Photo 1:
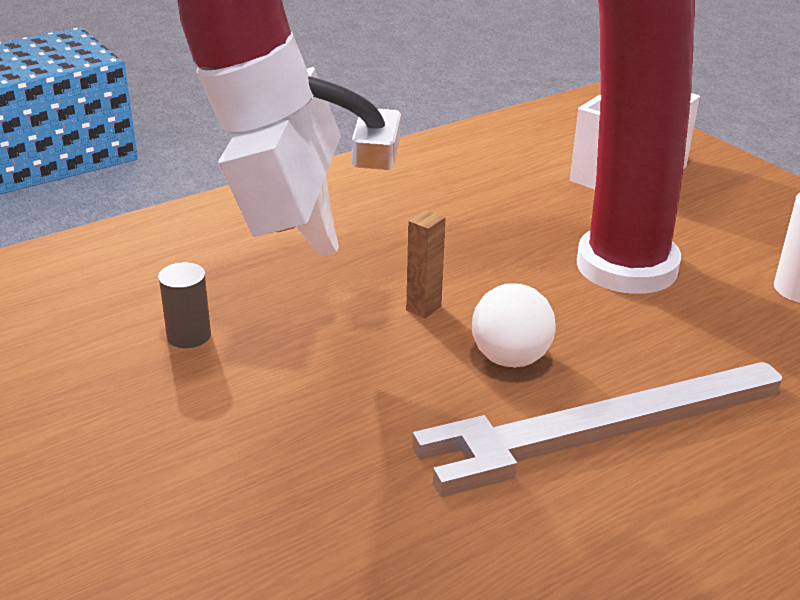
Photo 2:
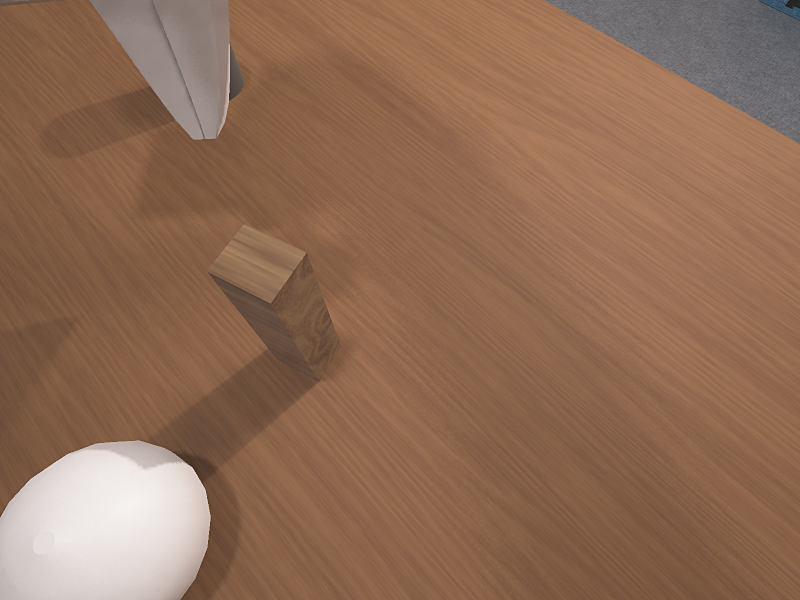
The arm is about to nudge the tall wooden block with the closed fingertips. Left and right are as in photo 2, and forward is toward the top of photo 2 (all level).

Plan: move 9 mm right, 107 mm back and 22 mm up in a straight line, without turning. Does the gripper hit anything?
No.
